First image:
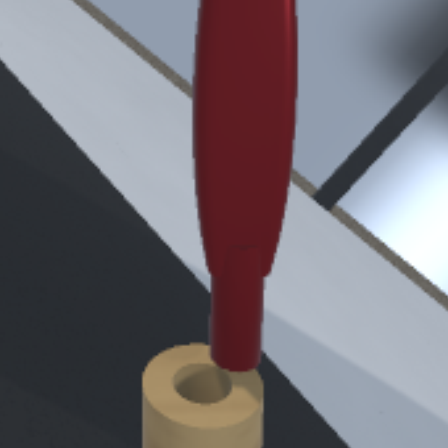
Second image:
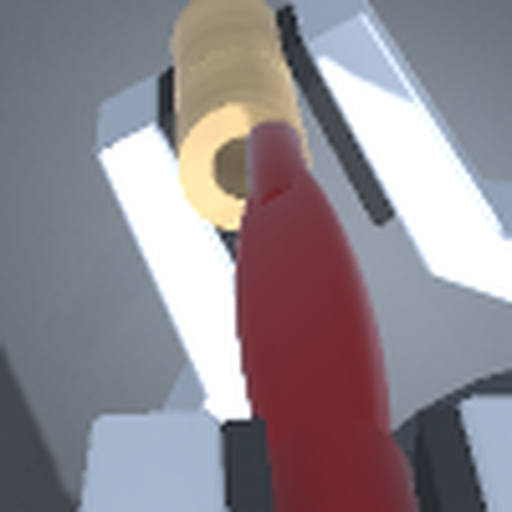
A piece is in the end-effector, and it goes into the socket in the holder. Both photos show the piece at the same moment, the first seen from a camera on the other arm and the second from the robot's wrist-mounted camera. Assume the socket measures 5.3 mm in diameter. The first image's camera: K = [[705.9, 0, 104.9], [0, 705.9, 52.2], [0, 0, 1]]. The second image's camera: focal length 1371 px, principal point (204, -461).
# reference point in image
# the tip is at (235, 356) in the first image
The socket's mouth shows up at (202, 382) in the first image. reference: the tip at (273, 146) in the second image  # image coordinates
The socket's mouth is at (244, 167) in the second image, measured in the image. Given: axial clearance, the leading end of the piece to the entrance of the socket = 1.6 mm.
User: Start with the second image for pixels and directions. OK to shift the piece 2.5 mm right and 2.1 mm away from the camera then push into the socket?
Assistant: No. That move goes the wrong way. Swing the piece's back end 3 degrees away from the camera, pivoting on its tip. Shift the piece 2.5 mm left and 2.1 mm away from the camera. Then slide it straight in.
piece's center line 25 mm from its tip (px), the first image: (244, 85)
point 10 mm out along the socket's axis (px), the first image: (203, 282)
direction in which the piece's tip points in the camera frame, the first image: [0.00, 0.98, 0.18]
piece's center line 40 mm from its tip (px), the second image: (339, 508)
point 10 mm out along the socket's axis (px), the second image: (254, 239)
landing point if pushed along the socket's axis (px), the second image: (271, 136)
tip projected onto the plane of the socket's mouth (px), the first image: (234, 372)

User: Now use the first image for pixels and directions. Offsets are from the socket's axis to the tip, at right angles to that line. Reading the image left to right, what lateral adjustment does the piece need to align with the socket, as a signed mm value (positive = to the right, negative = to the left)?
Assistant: -2.8 mm
